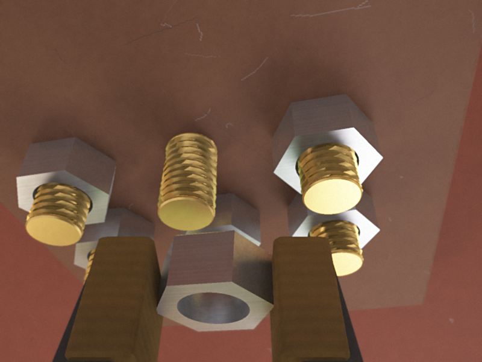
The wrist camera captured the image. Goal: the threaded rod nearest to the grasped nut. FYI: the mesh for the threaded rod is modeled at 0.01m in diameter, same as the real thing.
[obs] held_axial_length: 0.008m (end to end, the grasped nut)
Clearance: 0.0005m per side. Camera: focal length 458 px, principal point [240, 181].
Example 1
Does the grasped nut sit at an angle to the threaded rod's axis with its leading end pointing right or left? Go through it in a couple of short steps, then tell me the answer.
Leading end at [217, 259]
10 mm back along its center line: [212, 318]
If it were straight, that would be at [215, 318]
The difference has a component of 2.6 px left
At about 6.81 px/mm, that's 2.6 / 6.81 = 0.4 mm
Its tail end leans asin(0.4 / 10) = 2° that way, so its leading end points right
So: right
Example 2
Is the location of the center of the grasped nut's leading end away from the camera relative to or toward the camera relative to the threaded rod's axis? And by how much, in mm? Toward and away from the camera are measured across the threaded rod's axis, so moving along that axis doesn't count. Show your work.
Leading end at [217, 259], threaded rod at [185, 215]
Gap along the axis ≈ 7.8 mm
Pushed straight on, it lands at [218, 219]
Its miss has a component of 1.8 px away from the camera
Scale that way ≈ 3.39 px/mm
Offset = 1.8 / 3.39 = 0.5 mm
So: 0.5 mm away
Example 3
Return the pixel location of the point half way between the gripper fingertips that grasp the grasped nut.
[215, 270]
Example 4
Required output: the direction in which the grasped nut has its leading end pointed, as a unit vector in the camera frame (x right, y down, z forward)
[0.04, -0.77, 0.64]
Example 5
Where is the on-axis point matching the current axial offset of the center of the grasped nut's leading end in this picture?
[182, 255]
